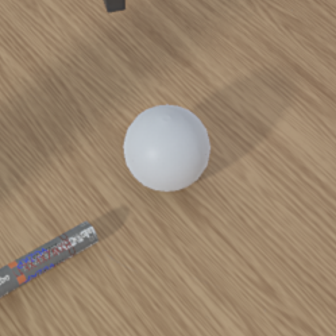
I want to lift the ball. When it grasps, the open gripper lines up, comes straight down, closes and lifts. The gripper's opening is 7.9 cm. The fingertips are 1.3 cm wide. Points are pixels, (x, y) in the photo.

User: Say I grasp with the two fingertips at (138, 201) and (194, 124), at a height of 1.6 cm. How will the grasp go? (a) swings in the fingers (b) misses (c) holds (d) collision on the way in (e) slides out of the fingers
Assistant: c
